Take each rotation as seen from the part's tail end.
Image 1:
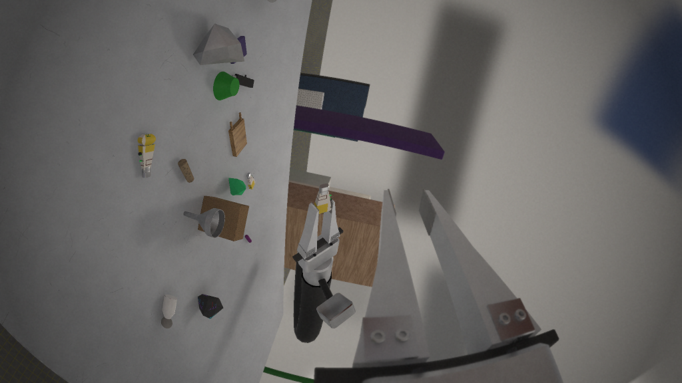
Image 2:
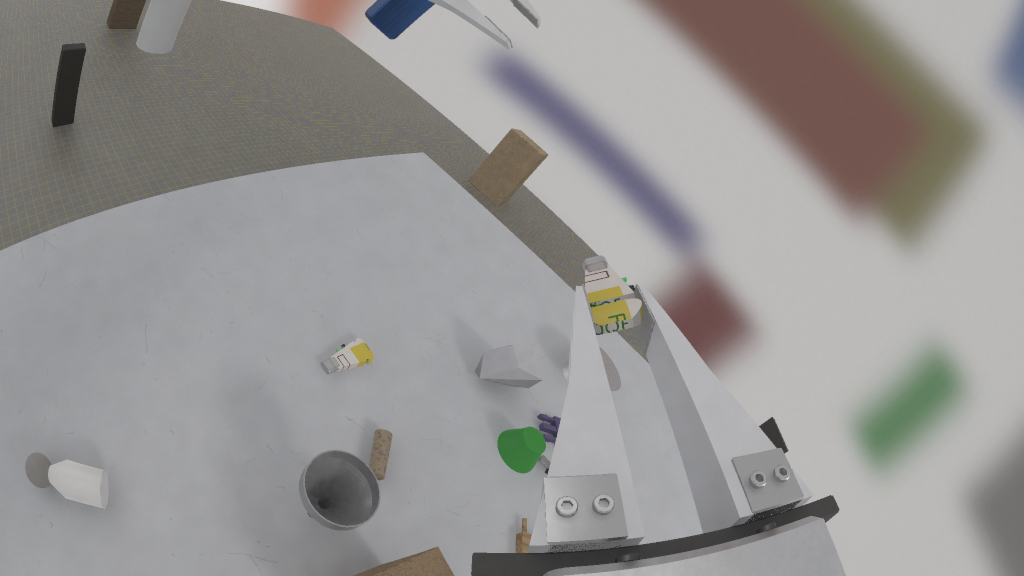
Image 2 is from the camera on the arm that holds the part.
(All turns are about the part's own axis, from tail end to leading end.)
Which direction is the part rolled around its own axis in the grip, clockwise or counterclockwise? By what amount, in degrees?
Counterclockwise, 16°
